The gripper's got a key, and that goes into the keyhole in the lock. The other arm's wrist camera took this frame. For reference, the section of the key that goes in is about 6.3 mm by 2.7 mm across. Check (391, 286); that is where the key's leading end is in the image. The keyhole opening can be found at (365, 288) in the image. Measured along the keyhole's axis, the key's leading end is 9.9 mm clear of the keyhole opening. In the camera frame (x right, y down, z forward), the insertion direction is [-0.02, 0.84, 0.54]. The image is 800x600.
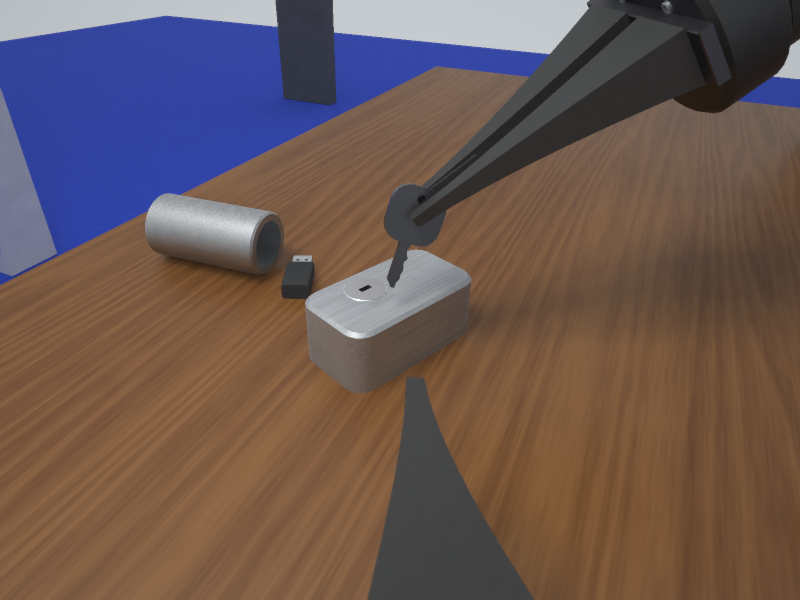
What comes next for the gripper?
Swing the key's rear end 17° left and 17° to the near side, pivoting on its tip. Turn it 34° counterclockwise, as seen from its rear end. Move the key 12.6 mm left and 14.0 mm to the far side. Then guide it straight in.
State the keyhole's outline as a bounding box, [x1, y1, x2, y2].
[357, 284, 372, 292]
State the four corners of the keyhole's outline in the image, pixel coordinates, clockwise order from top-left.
(357, 289), (368, 284), (372, 287), (362, 292)
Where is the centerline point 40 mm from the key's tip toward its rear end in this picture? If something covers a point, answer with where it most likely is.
(418, 204)
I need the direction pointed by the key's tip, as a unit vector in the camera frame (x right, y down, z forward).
[-0.31, 0.92, 0.25]
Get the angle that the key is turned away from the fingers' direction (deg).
35°
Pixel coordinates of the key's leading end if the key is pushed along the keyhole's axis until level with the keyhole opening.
(391, 304)
